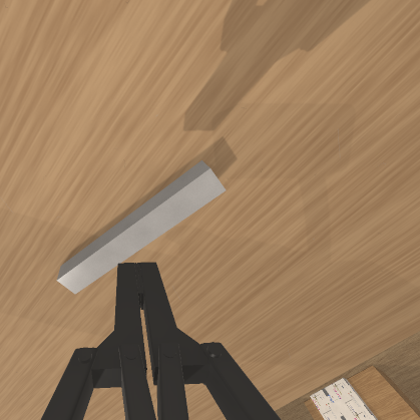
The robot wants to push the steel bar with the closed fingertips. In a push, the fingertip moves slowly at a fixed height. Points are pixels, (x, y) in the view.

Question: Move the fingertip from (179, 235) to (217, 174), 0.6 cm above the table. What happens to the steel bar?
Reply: It slides, and turns counterclockwise by about 10° (seen from above).
